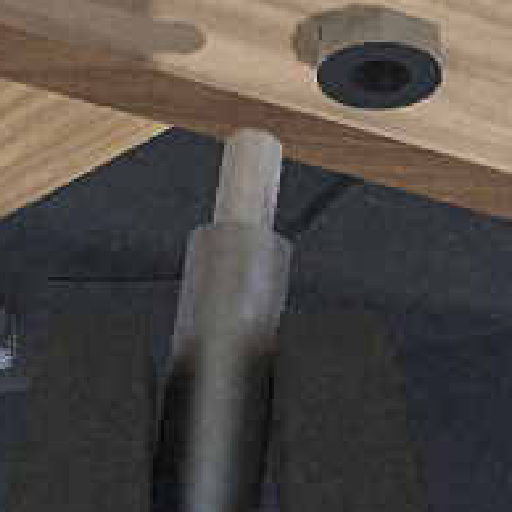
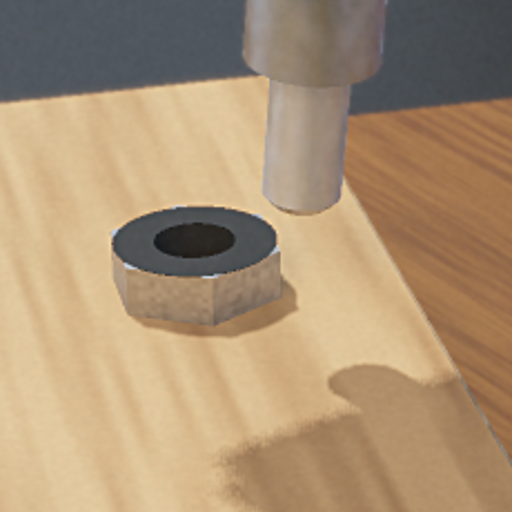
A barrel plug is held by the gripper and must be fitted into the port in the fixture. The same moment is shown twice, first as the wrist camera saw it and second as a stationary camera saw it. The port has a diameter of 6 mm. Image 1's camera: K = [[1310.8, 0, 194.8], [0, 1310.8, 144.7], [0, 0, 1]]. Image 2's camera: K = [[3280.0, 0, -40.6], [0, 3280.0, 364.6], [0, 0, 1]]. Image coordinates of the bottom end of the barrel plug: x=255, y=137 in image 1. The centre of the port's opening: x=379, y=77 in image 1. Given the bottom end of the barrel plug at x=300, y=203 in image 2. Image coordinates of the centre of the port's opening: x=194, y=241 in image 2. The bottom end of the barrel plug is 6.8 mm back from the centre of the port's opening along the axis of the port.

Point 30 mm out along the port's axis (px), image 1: x=384, y=375
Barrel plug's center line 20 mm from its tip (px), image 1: x=227, y=338
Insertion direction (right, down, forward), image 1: [0.05, -0.87, 0.50]
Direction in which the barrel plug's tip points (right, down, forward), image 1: [0.14, -0.88, 0.46]
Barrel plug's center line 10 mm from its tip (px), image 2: x=311, y=71
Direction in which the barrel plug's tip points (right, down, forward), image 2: [-0.02, 0.86, 0.50]
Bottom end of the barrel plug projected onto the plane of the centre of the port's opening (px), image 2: x=301, y=292
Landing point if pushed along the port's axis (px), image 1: x=257, y=76
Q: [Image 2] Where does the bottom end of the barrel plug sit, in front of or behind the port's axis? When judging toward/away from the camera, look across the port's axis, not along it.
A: In front
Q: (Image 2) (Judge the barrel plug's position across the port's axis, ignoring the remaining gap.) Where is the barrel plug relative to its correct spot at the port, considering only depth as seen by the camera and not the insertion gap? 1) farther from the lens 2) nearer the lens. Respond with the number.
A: 2
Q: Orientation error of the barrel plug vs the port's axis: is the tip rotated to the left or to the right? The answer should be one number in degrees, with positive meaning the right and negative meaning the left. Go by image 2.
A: -5
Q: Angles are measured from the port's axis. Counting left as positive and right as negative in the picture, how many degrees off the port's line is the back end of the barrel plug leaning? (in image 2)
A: -5°
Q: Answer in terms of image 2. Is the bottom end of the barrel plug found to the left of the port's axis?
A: No
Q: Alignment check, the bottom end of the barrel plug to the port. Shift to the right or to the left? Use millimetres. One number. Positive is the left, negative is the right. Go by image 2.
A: 8
